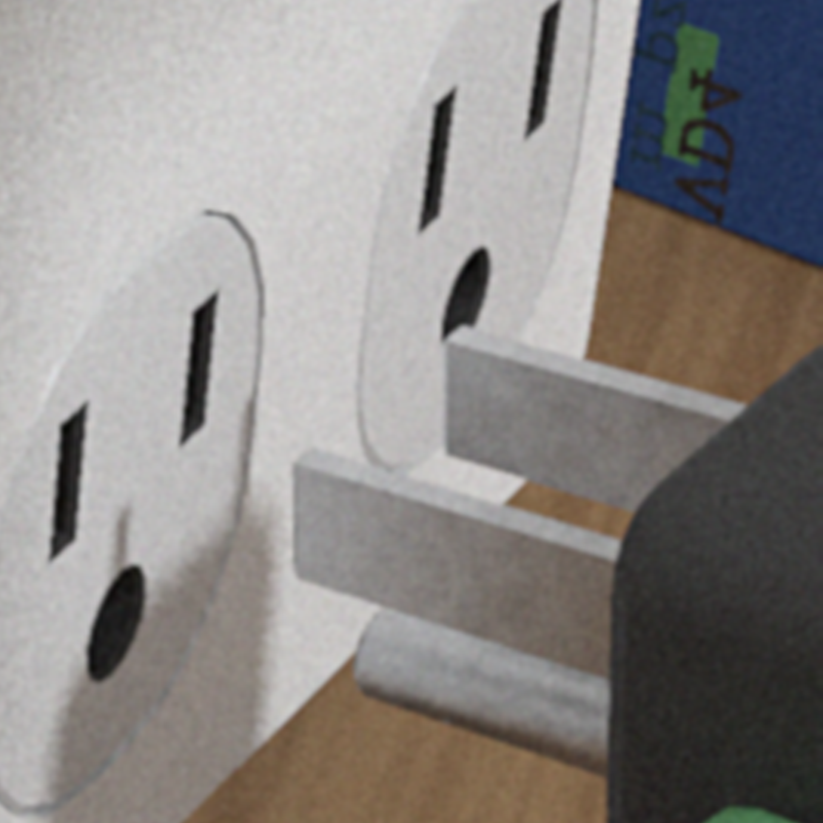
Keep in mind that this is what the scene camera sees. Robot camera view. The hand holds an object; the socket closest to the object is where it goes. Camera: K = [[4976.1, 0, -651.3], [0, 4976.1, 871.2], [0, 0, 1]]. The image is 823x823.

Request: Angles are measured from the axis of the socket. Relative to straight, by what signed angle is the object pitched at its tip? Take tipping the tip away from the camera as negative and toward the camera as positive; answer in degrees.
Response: -8°
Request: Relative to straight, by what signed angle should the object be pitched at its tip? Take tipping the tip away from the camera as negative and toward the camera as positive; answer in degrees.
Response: +8°
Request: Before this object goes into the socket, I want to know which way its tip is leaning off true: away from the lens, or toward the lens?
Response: Away from the lens
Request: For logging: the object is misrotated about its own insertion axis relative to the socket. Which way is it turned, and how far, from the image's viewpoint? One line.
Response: counterclockwise 4 degrees
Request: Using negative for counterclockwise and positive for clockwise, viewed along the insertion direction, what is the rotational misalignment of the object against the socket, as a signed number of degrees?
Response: -4°
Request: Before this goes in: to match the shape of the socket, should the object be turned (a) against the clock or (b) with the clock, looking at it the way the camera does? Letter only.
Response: b
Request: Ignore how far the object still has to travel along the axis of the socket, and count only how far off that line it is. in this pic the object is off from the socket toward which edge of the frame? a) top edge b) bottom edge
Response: a
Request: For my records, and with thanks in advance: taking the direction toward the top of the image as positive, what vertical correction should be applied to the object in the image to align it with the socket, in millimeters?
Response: -2.6 mm
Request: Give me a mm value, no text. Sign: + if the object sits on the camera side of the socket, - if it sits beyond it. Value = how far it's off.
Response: -4.9
